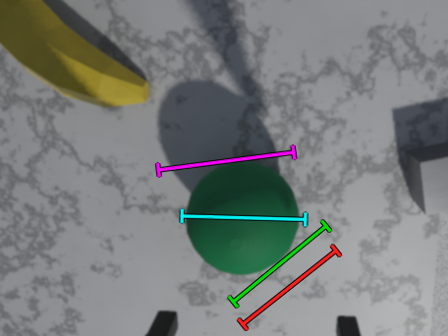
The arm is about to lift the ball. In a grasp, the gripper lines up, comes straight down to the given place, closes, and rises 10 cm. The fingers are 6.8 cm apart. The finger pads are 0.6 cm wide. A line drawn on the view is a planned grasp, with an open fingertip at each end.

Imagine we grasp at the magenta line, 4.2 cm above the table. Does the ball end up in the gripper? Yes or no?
No
